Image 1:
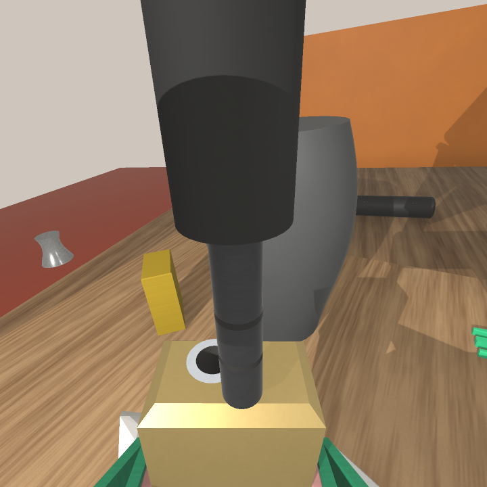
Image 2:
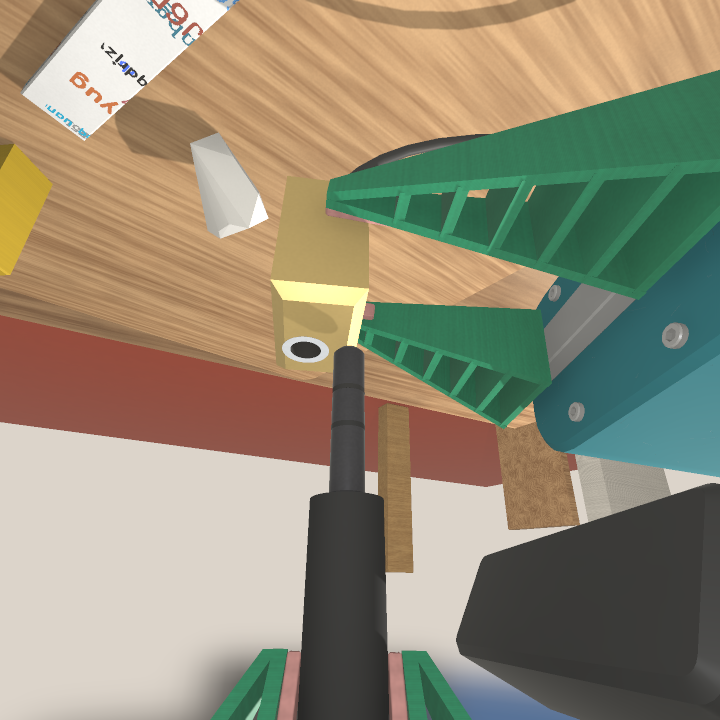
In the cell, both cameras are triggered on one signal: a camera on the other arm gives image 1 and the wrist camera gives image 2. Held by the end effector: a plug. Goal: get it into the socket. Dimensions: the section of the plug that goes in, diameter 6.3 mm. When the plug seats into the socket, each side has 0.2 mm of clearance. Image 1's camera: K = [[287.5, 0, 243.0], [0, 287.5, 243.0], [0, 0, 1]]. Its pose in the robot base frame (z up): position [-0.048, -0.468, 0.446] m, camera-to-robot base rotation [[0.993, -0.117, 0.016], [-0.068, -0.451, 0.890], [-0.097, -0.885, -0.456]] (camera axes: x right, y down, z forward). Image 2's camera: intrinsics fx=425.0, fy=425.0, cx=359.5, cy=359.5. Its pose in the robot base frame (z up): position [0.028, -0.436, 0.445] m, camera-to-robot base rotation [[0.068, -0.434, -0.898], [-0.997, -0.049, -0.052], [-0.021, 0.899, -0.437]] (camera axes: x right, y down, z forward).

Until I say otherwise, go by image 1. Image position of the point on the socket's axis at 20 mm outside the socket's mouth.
[210, 270]
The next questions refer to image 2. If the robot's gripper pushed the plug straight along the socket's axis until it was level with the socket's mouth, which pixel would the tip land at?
[349, 339]
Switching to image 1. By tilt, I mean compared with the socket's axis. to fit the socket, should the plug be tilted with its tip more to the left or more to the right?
left
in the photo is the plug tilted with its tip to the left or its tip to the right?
right
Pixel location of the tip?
[242, 393]
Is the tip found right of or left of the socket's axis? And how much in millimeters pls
4.9 mm right
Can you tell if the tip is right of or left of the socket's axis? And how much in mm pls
4.9 mm right
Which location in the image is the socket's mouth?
[213, 359]
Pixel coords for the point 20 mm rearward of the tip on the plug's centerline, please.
[237, 291]
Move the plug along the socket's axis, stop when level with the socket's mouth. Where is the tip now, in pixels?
[242, 405]
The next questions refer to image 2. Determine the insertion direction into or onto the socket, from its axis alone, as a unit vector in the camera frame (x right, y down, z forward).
[0.01, -0.84, 0.54]
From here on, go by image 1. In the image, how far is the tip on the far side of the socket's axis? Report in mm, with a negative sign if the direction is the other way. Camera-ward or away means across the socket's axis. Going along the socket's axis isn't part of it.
-9.4
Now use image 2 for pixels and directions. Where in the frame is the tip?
[349, 351]
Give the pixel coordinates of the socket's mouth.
[305, 350]
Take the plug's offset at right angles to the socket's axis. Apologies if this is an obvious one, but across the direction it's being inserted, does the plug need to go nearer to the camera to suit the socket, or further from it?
further
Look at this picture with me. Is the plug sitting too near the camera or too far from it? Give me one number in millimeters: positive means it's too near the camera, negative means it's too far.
+5.1 mm
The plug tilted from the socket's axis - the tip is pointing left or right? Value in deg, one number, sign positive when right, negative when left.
-1
